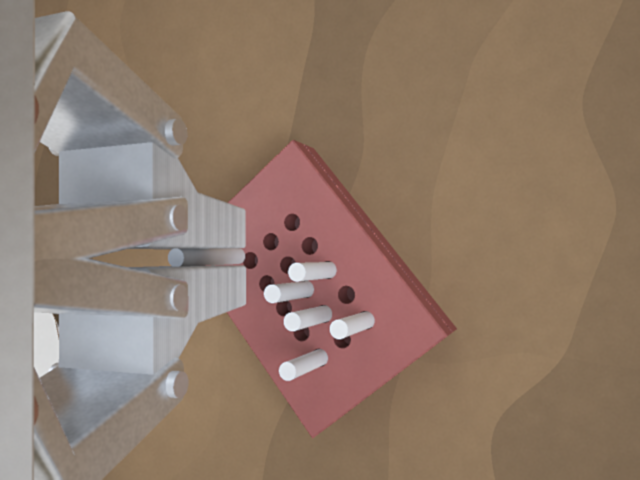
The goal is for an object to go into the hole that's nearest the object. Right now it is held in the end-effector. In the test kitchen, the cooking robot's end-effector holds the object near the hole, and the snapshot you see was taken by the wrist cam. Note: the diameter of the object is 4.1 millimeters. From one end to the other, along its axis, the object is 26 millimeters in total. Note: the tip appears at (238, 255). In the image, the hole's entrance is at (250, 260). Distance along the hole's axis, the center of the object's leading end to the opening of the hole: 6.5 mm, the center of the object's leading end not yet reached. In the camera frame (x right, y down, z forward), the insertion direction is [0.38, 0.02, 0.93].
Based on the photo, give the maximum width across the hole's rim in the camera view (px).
17 px
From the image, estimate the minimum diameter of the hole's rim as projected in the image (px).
15 px
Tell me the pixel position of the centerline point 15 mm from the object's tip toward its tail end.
(205, 256)
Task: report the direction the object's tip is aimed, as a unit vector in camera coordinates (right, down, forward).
[0.38, 0.01, 0.93]
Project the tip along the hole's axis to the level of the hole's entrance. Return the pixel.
(250, 255)
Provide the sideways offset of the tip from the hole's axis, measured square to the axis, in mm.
1 mm
